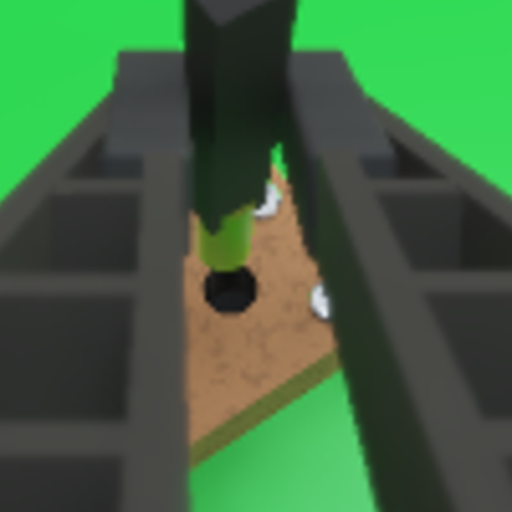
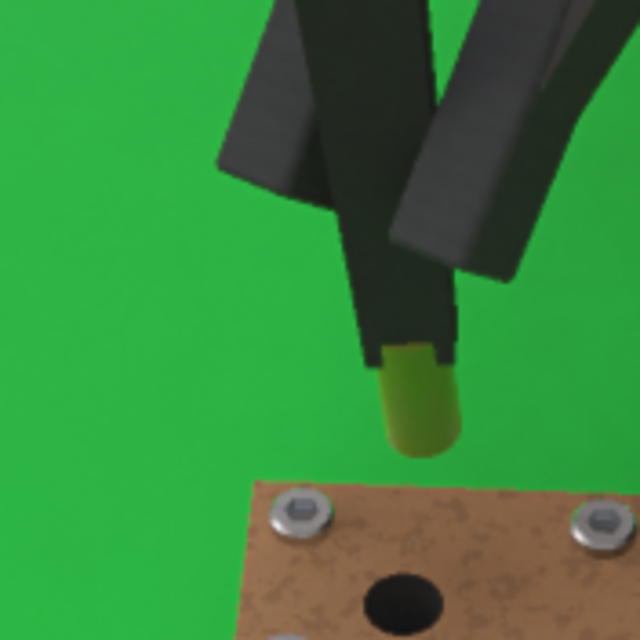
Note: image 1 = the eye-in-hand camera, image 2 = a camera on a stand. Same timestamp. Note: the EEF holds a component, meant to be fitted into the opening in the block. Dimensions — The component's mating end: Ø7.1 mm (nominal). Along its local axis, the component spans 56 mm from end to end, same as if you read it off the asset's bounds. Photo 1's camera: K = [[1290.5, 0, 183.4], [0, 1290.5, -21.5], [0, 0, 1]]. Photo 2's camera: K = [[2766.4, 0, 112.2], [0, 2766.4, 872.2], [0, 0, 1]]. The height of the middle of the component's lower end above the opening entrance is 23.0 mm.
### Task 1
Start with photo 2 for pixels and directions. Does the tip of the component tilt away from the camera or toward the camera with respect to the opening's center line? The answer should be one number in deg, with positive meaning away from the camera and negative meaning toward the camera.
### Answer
1.2
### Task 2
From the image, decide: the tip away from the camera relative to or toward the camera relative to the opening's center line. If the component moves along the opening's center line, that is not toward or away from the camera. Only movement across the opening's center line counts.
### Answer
Away
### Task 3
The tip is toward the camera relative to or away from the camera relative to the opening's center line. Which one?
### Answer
Away
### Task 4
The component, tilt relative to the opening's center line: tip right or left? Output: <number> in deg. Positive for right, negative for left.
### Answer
6.0
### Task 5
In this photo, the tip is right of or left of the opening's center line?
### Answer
Right
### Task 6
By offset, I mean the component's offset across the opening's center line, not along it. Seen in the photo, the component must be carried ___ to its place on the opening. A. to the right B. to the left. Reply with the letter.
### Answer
B
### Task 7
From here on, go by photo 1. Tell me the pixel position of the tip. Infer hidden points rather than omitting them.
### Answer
[223, 247]
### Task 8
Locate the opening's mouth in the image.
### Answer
[230, 288]
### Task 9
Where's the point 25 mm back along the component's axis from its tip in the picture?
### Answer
[230, 149]
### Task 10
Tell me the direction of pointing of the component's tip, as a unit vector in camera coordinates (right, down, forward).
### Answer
[-0.01, 0.62, 0.79]
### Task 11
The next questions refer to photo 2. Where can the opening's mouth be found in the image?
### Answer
[403, 604]
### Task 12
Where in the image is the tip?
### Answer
[424, 430]
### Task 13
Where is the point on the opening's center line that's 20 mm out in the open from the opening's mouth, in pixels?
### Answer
[404, 470]
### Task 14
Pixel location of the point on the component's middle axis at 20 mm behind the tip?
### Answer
[402, 280]
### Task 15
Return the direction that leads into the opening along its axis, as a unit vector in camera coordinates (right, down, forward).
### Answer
[0.08, 0.55, 0.83]
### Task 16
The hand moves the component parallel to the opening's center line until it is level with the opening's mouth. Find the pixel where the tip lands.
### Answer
[421, 586]
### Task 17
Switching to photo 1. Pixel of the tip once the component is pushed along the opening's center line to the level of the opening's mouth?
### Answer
[229, 307]
